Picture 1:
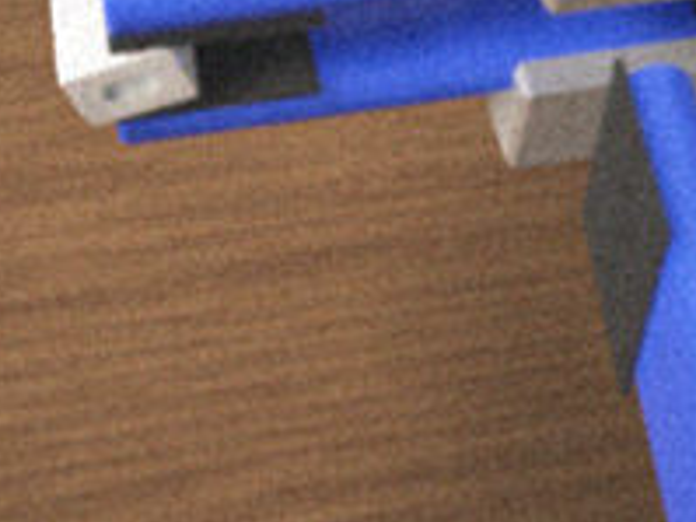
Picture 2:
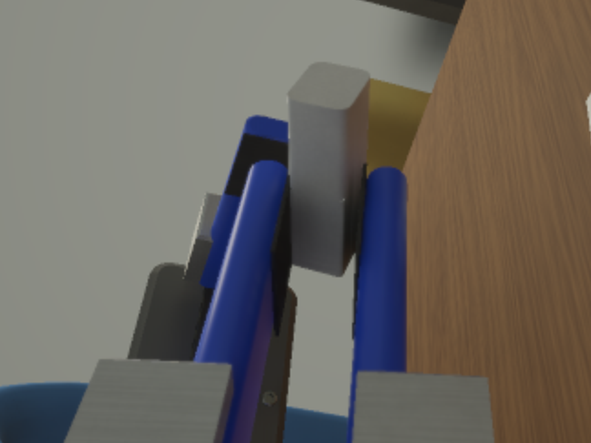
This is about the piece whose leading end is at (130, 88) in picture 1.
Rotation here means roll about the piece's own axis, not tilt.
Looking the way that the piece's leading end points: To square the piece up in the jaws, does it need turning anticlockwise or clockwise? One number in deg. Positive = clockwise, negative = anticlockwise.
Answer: -16
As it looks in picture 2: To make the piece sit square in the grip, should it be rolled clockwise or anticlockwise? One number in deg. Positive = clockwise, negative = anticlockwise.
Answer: -16
